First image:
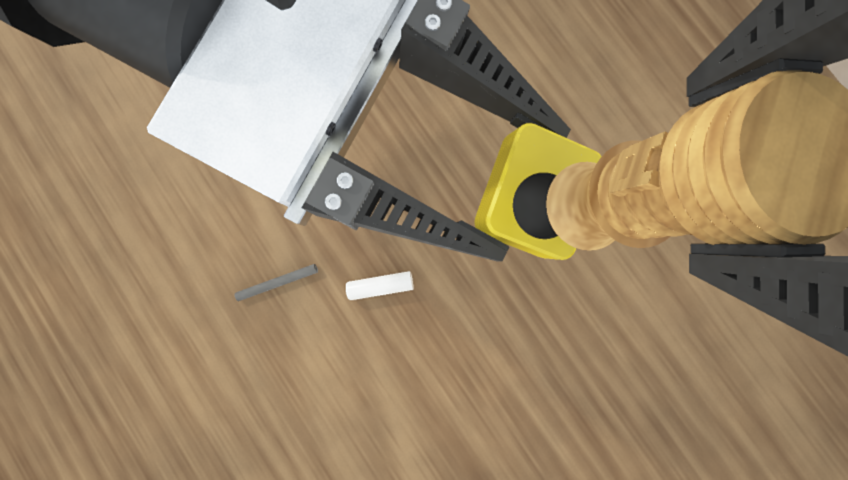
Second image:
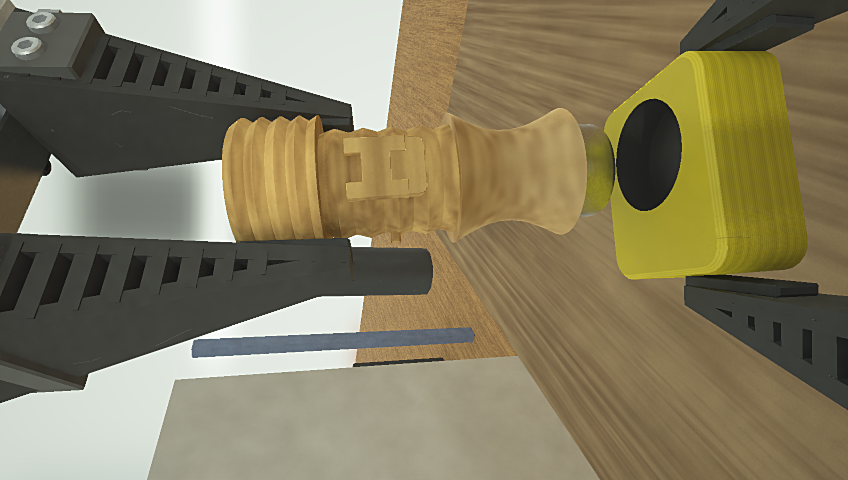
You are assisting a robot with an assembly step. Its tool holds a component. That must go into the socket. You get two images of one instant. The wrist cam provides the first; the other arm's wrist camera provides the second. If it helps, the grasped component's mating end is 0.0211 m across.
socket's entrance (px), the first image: x=544, y=205
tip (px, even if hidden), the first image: x=575, y=208
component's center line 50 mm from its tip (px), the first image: x=685, y=183
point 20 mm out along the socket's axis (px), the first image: x=572, y=200
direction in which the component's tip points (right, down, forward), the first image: [-0.16, 0.05, 0.99]
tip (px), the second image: x=591, y=170
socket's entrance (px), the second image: x=644, y=156
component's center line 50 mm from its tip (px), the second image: x=376, y=183
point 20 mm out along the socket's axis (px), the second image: x=556, y=157
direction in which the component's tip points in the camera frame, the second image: [0.99, -0.07, 0.11]
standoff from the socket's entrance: 8.7 mm
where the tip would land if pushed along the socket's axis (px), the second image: x=627, y=169
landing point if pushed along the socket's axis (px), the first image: x=562, y=210
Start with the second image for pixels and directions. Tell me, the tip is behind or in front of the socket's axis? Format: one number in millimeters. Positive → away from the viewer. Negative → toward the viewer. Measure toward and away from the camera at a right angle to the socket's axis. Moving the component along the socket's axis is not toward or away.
6.6
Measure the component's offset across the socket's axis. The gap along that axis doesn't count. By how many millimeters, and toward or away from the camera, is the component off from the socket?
6.6 mm away from the camera.
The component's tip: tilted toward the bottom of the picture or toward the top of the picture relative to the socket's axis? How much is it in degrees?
up, 2.0°
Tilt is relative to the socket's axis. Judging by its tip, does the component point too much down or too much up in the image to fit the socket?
up
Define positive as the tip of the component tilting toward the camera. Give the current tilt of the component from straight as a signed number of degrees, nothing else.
-1.9
